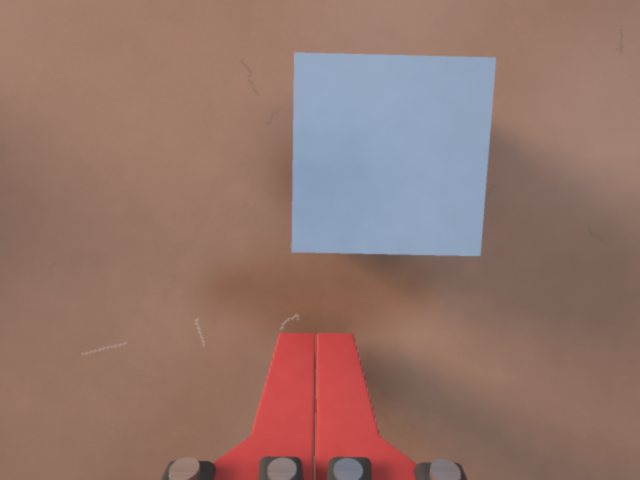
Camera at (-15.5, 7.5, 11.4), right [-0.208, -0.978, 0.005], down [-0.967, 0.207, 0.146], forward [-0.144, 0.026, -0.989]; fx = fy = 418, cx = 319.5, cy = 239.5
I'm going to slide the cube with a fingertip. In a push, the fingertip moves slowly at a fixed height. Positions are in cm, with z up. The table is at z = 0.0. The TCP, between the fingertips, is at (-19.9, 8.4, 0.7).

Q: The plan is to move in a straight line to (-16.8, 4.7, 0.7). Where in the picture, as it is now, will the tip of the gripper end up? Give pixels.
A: (432, 207)

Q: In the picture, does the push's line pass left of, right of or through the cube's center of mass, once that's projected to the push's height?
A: Right of it

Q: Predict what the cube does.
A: It slides, and turns counterclockwise by about 20° (seen from above).
